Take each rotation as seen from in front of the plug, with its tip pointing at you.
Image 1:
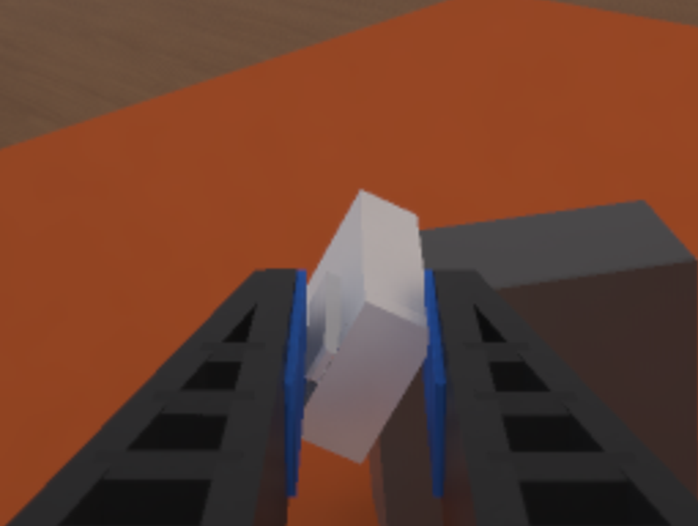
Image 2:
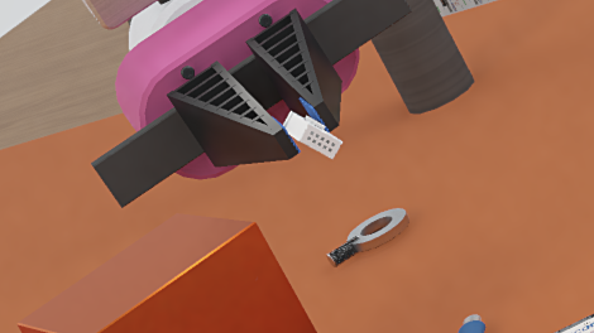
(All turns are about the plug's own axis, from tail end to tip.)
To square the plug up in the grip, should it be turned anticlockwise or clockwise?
clockwise

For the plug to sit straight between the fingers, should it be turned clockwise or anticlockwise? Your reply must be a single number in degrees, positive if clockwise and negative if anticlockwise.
27
